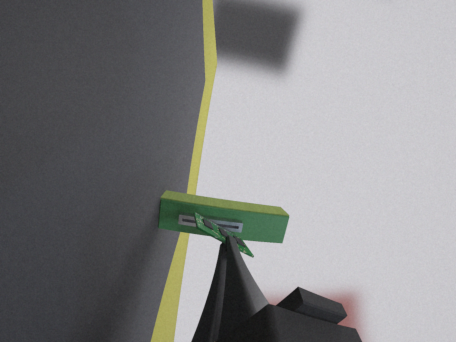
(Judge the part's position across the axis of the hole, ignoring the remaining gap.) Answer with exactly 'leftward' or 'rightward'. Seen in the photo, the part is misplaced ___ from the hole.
rightward
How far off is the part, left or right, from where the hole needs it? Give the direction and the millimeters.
5.8 mm right
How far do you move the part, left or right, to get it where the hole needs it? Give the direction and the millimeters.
5.8 mm left
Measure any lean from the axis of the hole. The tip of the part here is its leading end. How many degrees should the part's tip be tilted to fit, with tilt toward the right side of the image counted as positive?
7°
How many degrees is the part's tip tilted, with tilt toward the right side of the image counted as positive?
-7°
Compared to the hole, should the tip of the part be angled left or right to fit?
Right.
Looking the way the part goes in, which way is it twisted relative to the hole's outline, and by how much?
Clockwise, 24°
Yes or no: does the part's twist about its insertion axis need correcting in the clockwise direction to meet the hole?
No
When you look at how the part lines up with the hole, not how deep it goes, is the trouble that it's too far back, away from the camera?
Yes
